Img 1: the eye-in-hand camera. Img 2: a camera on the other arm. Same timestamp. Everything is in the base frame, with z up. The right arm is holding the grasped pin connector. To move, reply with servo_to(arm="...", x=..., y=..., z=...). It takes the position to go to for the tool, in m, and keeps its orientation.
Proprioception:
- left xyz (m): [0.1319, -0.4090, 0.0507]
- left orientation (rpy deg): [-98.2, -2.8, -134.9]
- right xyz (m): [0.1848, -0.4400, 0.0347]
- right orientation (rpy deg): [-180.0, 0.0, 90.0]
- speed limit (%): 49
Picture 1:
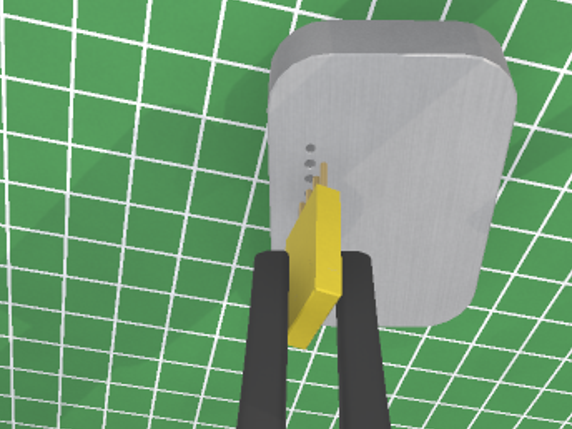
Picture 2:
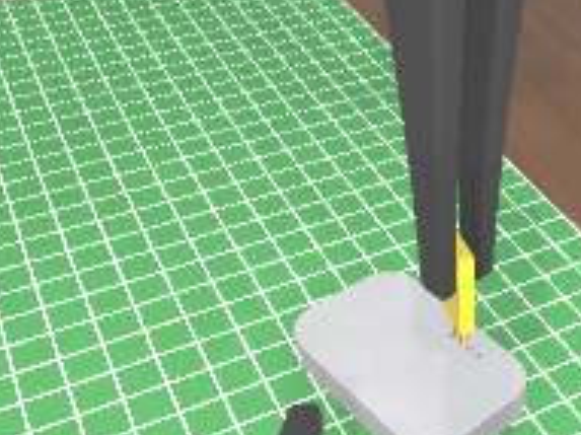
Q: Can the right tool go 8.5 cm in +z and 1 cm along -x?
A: servo_to(arm="right", x=0.1748, y=-0.4400, z=0.1197)

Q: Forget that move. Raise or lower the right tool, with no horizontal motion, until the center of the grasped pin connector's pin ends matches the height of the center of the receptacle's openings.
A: servo_to(arm="right", x=0.1848, y=-0.4400, z=0.0341)
